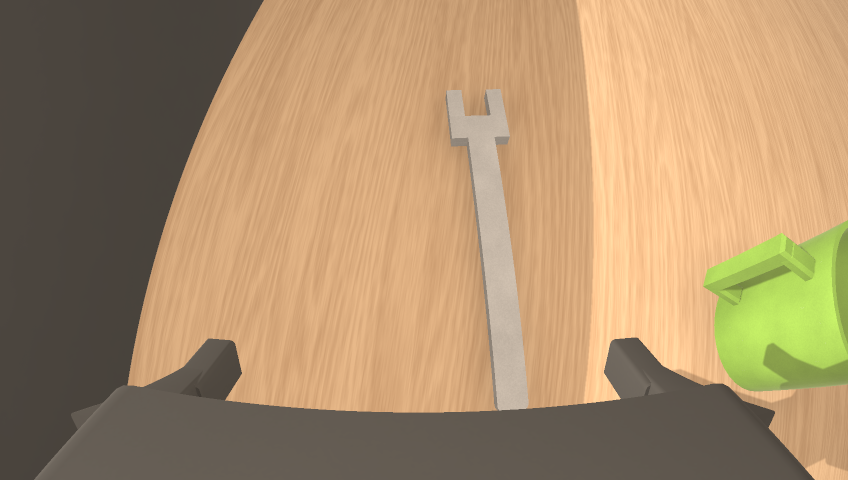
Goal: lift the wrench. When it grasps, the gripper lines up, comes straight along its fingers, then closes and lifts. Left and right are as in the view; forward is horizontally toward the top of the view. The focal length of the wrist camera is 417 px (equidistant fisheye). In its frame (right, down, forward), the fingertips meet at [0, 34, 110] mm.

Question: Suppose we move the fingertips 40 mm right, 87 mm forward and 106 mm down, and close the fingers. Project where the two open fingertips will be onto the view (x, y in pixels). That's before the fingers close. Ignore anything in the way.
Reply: [399, 214] and [579, 214]

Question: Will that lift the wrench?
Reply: Yes

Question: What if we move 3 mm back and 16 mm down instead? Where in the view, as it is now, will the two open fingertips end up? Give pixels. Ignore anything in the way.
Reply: [258, 369] and [586, 368]

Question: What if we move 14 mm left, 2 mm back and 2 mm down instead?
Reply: [201, 361] and [559, 368]

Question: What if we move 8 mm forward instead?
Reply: [240, 331] and [604, 330]

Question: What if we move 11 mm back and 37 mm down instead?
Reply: [279, 392] and [566, 391]
